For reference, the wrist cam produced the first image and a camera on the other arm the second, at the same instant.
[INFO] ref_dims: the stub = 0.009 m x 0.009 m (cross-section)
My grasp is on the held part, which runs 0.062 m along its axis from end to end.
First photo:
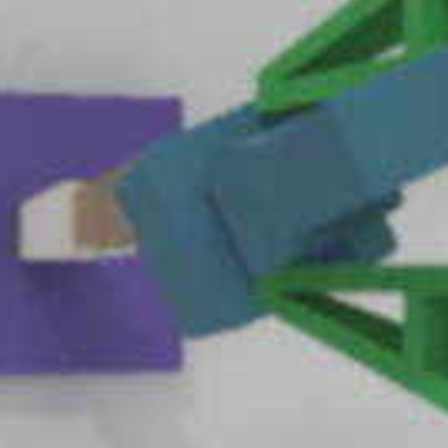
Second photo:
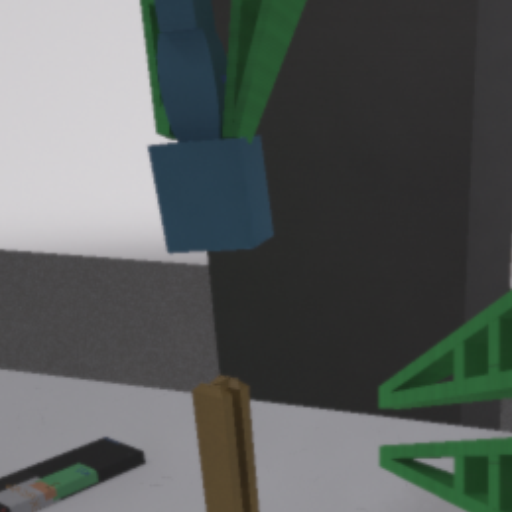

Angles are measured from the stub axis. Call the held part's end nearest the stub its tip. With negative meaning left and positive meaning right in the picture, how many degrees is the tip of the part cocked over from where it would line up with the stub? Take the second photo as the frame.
4°

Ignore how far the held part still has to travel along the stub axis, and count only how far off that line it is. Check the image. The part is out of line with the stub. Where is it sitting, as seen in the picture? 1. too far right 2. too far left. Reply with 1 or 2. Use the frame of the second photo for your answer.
1

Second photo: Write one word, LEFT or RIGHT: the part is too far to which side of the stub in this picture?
RIGHT

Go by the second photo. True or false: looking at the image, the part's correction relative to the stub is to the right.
False

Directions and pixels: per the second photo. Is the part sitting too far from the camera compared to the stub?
No

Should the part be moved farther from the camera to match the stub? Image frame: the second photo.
Yes

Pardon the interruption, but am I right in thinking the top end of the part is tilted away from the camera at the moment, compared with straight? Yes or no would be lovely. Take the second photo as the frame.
Yes

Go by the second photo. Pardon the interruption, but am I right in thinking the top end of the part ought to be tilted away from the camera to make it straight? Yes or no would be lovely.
No
